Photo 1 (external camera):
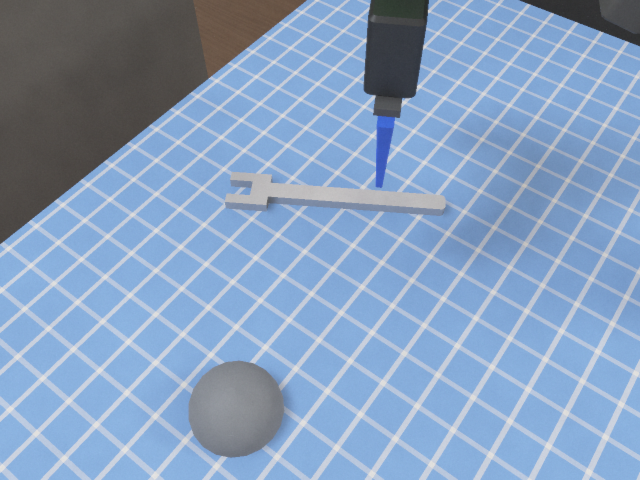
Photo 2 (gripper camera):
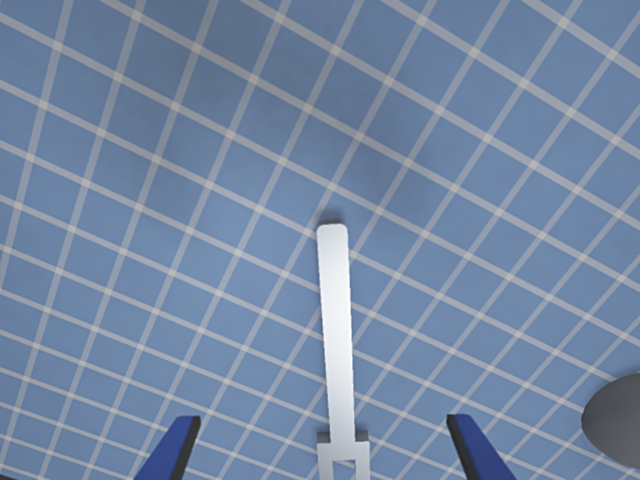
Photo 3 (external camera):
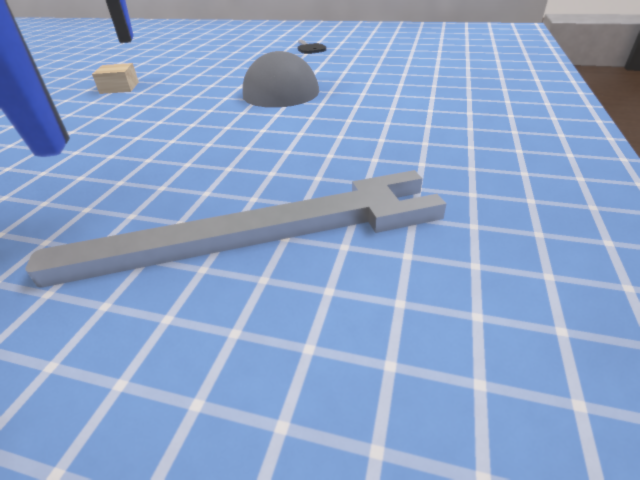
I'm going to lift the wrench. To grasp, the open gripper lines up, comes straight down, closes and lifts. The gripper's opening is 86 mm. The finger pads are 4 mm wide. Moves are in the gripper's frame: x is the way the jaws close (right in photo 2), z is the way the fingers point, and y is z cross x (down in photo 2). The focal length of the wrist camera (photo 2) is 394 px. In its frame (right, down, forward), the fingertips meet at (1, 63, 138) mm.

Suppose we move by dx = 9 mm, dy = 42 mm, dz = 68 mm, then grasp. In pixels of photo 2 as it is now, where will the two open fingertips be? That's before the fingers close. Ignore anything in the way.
(260, 380) and (416, 379)

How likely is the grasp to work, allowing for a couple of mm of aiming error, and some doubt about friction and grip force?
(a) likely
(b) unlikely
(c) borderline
a

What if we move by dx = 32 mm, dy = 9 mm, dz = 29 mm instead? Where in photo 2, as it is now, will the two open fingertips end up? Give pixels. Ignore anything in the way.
(297, 380) and (498, 379)

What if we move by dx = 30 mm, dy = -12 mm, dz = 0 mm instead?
(283, 390) and (537, 388)

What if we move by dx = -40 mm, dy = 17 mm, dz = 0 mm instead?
(97, 455) and (331, 454)

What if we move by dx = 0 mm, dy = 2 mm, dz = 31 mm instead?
(222, 365) and (423, 364)

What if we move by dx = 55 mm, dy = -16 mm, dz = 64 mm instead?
(347, 290) and (523, 288)
